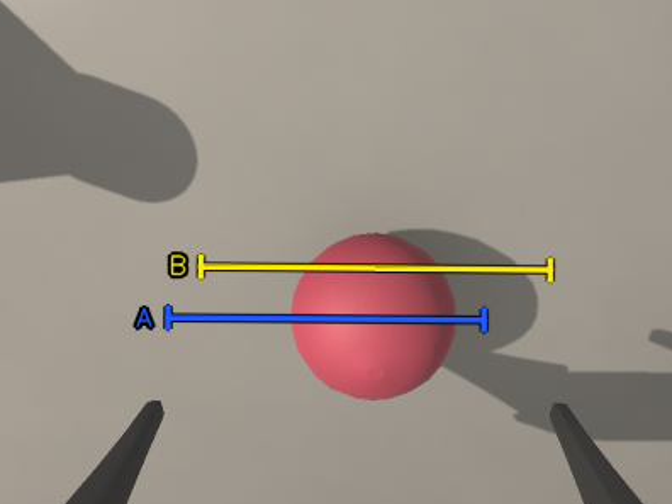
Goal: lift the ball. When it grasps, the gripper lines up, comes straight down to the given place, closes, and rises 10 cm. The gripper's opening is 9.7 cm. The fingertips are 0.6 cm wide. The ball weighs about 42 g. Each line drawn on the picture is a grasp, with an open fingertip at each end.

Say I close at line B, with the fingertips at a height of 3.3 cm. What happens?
It slips out as the fingers close.
